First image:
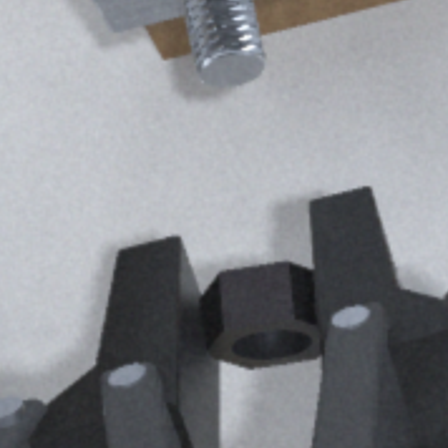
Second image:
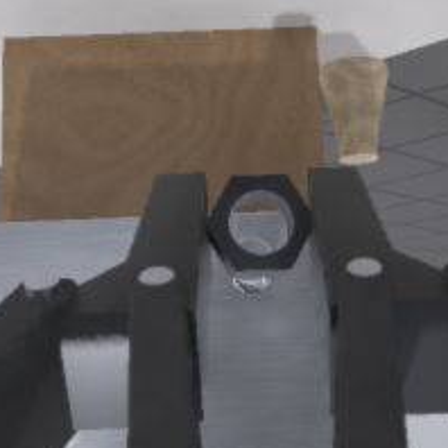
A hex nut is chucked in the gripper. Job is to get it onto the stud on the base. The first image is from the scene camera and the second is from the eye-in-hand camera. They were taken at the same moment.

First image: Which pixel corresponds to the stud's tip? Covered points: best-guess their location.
(232, 71)
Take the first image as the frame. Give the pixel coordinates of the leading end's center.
(266, 286)
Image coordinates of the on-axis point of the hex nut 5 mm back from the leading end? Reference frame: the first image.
(269, 320)
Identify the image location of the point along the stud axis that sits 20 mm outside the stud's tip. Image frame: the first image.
(259, 197)
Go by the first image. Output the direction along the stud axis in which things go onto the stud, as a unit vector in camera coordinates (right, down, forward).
[-0.26, -0.89, 0.37]
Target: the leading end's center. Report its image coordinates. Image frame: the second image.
(256, 231)
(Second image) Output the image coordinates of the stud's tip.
(250, 260)
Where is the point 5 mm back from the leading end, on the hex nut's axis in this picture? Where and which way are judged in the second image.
(259, 226)
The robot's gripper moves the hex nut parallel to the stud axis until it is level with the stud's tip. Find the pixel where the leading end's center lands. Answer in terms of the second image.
(258, 260)
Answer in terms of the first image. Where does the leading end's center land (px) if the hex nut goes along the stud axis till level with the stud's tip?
(221, 74)
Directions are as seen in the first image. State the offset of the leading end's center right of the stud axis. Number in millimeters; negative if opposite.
-1.5
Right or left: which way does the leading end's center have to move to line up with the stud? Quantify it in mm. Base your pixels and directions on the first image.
right, 1.5 mm
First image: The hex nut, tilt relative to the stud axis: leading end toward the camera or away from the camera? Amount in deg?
toward, 1°
